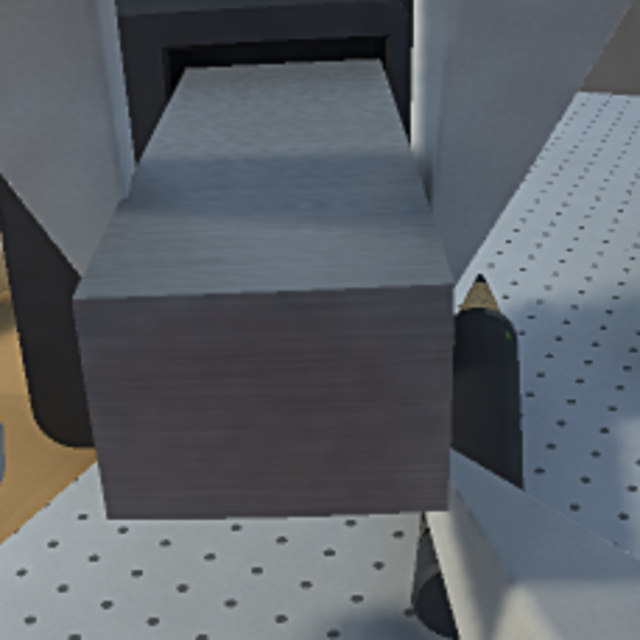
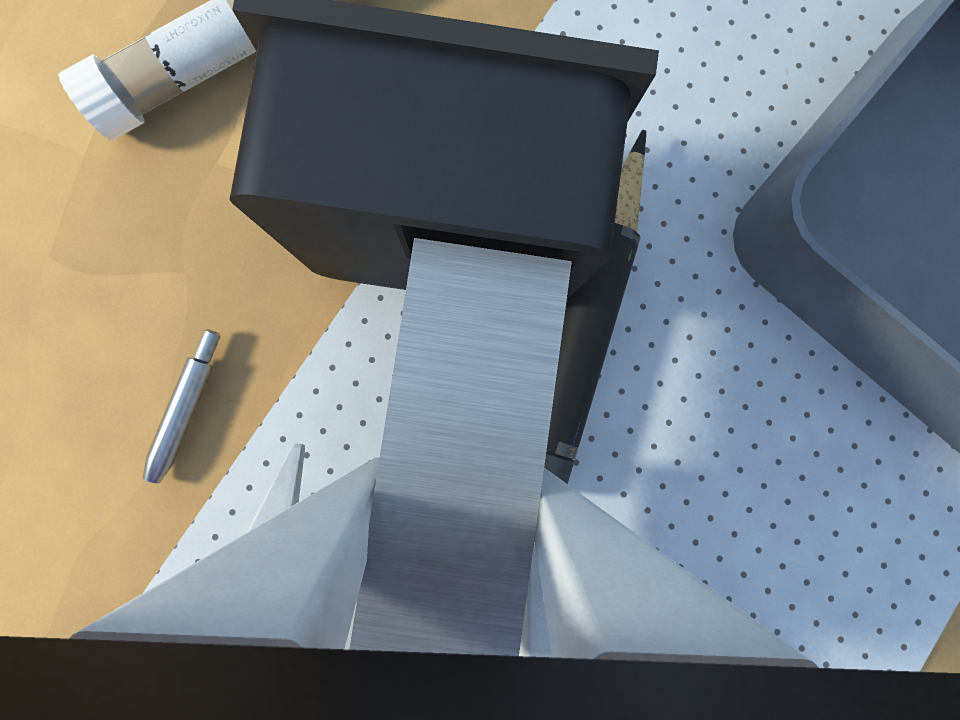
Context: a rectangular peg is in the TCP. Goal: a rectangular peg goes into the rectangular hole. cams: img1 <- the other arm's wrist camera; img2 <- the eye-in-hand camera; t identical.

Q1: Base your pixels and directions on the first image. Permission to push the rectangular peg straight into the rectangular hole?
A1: Yes. It's lined up and straight, so guide it straight in.
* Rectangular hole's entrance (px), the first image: (280, 125)
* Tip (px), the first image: (286, 131)
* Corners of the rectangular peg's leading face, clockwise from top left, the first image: (186, 69), (380, 59), (383, 192), (197, 200)
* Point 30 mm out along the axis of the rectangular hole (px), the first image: (276, 177)
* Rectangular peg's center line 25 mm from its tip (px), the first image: (284, 174)
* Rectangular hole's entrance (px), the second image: (486, 255)
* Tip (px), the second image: (490, 262)
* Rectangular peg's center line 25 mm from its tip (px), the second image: (475, 366)
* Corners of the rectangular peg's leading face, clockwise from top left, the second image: (414, 237), (571, 261), (554, 282), (421, 263)
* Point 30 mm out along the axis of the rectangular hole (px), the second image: (468, 381)
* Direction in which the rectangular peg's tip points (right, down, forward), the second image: [0.14, -0.99, 0.09]
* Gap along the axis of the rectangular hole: 1 mm
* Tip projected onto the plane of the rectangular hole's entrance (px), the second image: (491, 256)
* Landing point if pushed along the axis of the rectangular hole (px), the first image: (286, 129)
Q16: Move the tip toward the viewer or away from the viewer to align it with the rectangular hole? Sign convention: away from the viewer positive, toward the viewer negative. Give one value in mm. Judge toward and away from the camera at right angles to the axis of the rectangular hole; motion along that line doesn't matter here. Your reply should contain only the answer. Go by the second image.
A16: -1
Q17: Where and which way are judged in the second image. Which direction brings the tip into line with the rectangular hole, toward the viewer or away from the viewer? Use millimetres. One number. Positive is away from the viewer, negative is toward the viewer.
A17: -1
